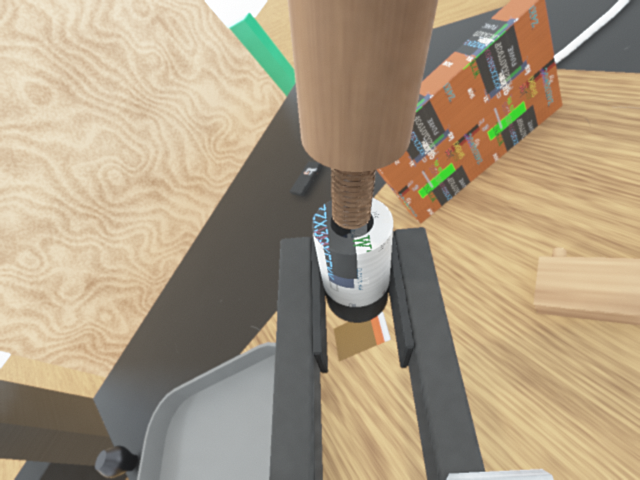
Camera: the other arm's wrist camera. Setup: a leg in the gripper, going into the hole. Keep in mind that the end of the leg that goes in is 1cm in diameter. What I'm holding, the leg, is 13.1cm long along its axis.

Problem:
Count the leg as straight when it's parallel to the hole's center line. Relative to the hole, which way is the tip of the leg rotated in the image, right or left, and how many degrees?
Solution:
Left, 4 degrees
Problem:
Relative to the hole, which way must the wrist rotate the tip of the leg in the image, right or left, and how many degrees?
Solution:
Right, 4 degrees
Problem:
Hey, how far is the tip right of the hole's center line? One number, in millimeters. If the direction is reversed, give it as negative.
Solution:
-0.1
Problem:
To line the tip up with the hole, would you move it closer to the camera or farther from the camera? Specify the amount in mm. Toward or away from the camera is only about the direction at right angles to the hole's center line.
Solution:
1.8 mm closer
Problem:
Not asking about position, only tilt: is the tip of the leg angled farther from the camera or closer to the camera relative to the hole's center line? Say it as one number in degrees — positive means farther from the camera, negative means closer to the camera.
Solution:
3
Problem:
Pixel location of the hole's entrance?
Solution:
(352, 221)
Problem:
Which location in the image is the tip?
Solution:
(351, 214)
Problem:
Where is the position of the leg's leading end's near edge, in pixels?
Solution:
(352, 229)
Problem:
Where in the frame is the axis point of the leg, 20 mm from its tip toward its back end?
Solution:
(354, 150)
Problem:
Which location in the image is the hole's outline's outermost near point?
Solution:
(353, 238)
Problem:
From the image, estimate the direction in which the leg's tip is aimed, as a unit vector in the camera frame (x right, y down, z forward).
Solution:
[0.02, 0.59, 0.81]
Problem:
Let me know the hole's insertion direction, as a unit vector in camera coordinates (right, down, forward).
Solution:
[0.10, 0.63, 0.77]
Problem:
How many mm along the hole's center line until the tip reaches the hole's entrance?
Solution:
0.6 mm
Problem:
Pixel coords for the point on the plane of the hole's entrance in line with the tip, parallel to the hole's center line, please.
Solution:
(351, 216)
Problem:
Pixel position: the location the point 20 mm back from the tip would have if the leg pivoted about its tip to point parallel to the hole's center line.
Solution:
(346, 147)
